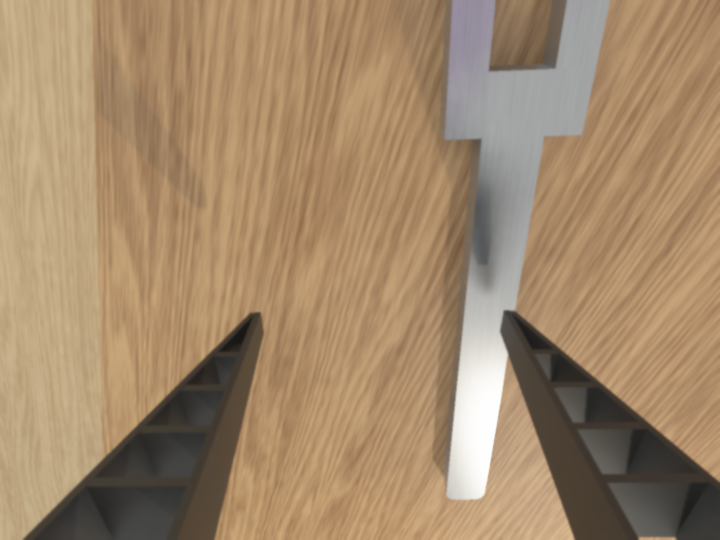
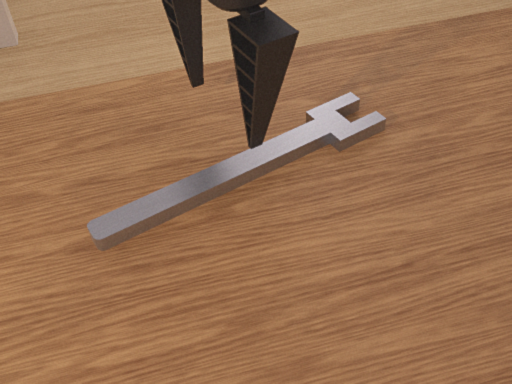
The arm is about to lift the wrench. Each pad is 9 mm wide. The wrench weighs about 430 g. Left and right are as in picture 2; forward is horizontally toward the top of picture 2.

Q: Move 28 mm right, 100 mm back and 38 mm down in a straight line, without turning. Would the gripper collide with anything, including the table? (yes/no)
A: yes
